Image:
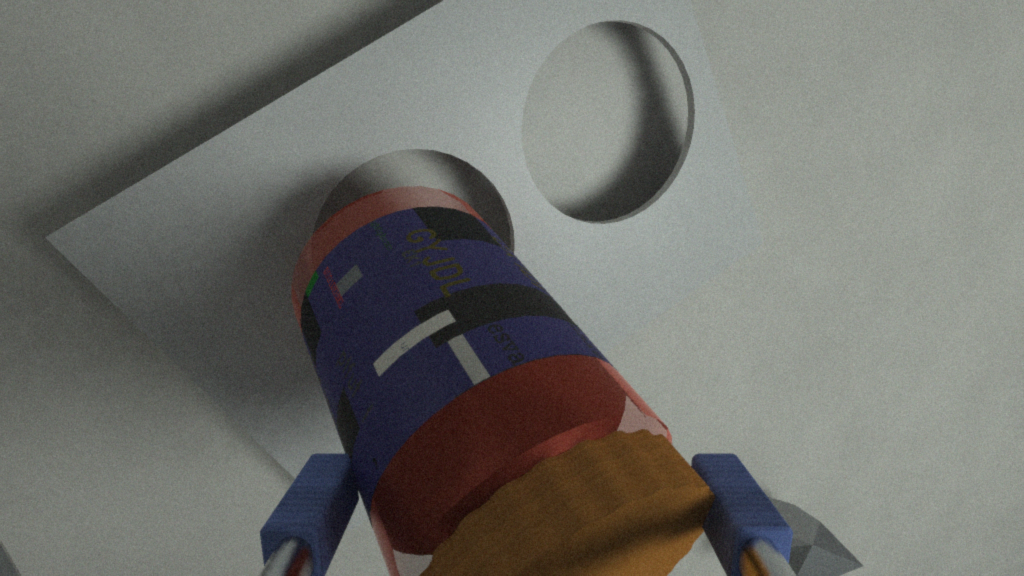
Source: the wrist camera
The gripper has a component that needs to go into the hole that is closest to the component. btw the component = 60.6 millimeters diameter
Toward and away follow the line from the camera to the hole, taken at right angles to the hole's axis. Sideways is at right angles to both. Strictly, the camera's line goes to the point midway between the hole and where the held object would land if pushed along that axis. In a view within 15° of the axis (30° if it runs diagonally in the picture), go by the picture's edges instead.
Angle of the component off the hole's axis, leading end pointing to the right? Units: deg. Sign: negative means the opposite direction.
-1

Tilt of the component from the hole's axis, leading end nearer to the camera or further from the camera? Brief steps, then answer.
Leading end at (396, 275)
50 mm back along its center line: (467, 392)
If it were straight, that would be at (432, 344)
The difference has a component of 66.0 px further from the camera
At about 3.76 px/mm, that's 66.0 / 3.76 = 17.6 mm
Its rear end leans asin(17.6 / 50) = 21° that way, so its leading end points nearer to the camera
Answer: nearer

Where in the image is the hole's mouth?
(419, 253)

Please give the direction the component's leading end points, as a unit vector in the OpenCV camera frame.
[-0.47, -0.59, 0.66]

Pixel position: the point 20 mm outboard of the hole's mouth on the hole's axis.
(432, 272)

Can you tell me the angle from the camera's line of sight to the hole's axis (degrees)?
19°

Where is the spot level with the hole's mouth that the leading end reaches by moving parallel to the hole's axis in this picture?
(391, 265)

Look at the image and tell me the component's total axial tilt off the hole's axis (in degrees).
21°
